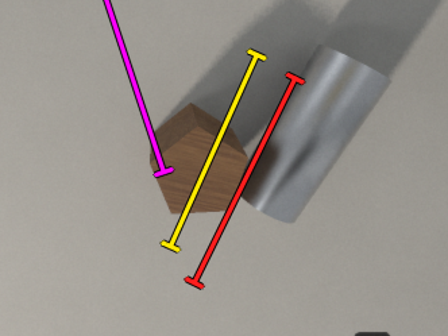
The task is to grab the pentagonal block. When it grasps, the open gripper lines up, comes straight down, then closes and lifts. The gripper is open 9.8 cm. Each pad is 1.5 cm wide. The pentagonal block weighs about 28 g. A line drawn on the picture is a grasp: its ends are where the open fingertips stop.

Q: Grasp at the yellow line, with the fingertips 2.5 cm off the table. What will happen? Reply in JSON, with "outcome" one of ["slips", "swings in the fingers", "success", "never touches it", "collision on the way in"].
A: {"outcome": "success"}
